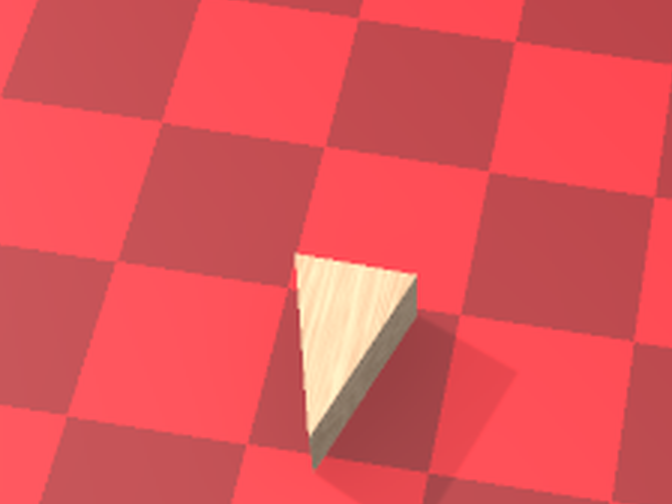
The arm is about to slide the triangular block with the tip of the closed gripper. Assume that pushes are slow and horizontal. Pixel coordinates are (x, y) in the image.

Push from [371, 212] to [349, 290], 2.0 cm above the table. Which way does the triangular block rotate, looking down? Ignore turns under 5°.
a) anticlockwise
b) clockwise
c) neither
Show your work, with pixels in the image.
In the image, it goes mostly down.
The center of mass is at [342, 339]. Projected to the push's height, it's at [341, 327].
The push's line passes through the center of mass.
Pushing down, through the center of mass, slides it with almost no turn.
Answer: c
